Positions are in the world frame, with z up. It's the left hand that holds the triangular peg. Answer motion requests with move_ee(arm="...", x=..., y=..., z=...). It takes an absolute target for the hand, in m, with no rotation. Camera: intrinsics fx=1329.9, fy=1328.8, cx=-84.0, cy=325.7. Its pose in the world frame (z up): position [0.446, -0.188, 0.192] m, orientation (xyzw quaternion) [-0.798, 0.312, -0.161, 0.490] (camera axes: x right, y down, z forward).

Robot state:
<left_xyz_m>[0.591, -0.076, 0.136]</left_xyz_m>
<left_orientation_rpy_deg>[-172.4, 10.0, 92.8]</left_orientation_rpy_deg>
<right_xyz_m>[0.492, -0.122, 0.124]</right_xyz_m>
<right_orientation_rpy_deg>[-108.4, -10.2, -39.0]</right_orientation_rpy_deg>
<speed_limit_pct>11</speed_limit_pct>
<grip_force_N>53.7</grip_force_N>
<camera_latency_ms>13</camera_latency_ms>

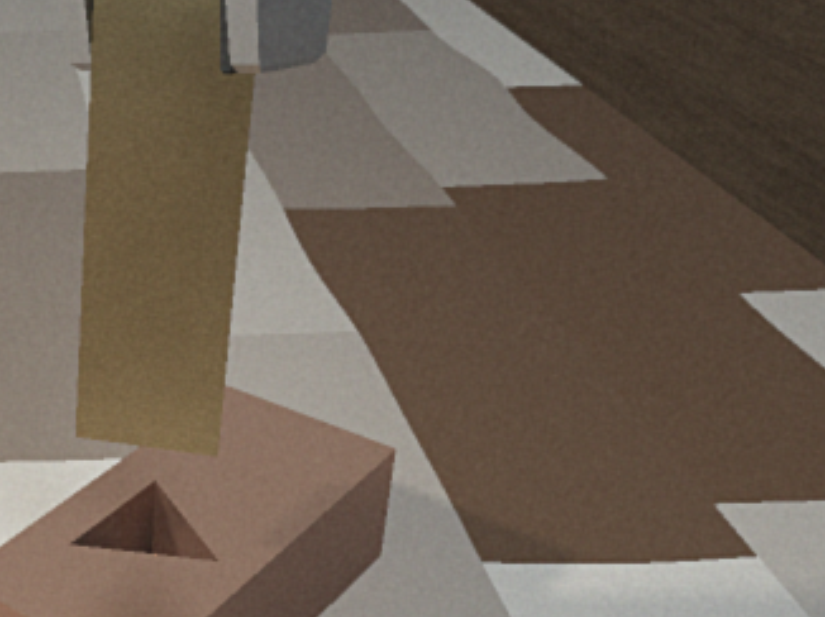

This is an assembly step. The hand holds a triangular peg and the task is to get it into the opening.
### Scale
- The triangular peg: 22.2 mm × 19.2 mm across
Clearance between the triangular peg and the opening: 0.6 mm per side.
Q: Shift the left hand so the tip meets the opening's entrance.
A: move_ee(arm="left", x=0.591, y=-0.076, z=0.116)
